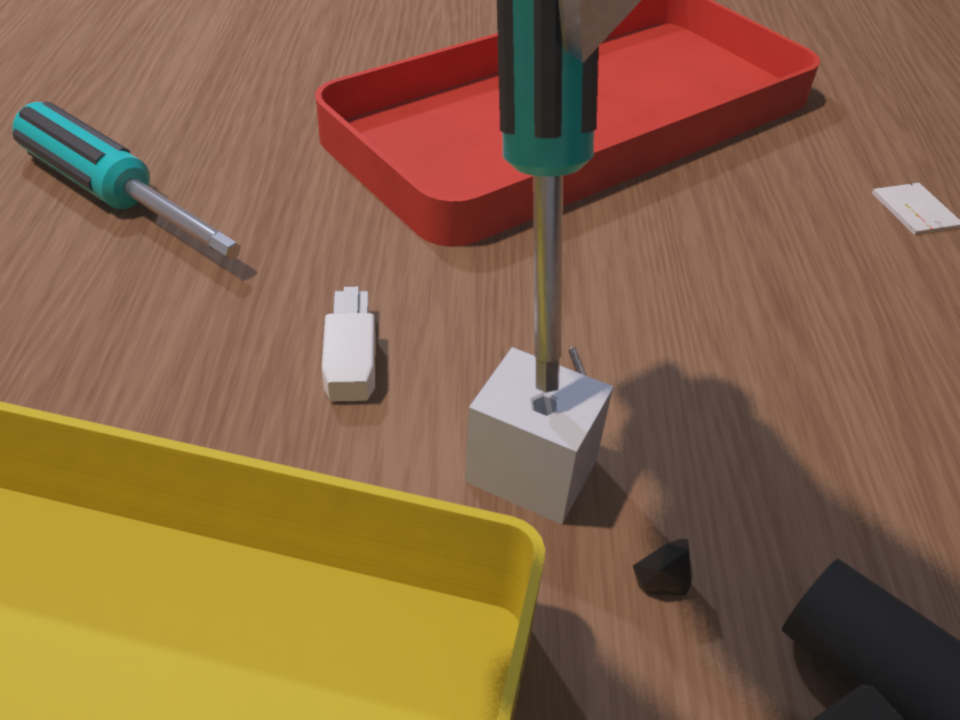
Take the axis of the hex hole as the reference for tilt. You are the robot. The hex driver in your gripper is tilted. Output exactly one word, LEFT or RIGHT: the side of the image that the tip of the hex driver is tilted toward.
RIGHT

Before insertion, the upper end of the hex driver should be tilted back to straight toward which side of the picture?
Right

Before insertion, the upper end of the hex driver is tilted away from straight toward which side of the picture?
Left

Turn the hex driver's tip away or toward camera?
away

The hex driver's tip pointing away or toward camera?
toward

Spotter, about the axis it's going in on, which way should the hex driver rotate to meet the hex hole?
Counterclockwise

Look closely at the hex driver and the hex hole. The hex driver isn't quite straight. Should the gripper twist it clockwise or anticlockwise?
anticlockwise

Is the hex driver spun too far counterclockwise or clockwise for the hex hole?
Clockwise
